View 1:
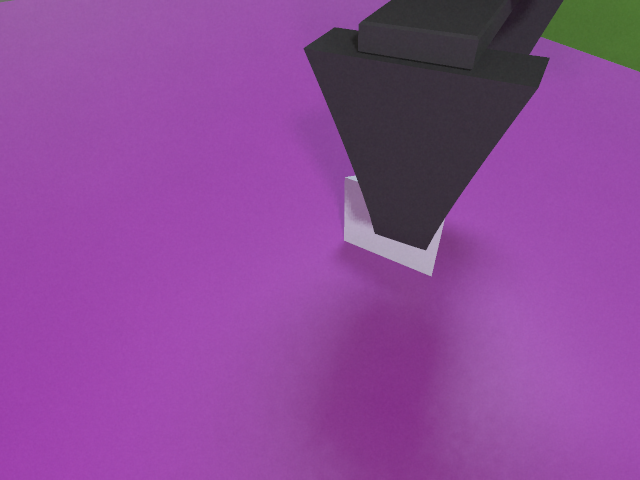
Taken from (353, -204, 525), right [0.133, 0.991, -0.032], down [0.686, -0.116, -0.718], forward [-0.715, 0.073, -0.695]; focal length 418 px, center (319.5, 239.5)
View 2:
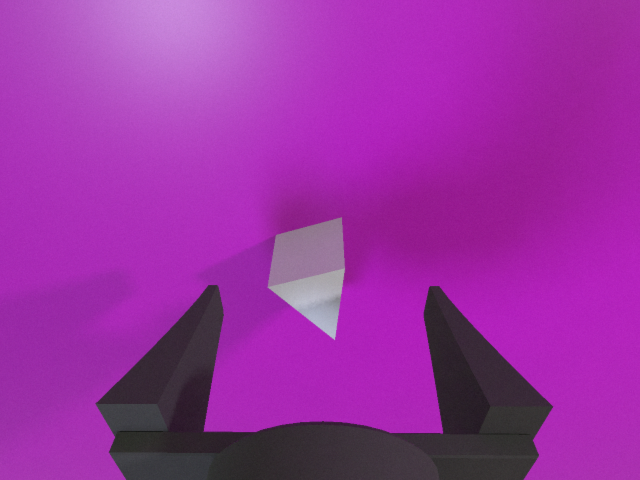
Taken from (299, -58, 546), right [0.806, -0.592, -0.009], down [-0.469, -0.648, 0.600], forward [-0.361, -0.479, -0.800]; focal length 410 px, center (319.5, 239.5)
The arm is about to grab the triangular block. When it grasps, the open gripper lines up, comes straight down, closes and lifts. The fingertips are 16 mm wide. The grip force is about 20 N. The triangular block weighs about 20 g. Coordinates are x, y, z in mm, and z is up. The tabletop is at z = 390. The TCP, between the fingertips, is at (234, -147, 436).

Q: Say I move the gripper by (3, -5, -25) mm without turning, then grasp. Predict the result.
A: It's held firmly, and lifts cleanly.

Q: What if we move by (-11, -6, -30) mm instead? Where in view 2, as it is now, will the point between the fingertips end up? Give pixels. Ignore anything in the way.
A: (311, 268)

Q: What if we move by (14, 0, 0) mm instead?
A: (354, 283)
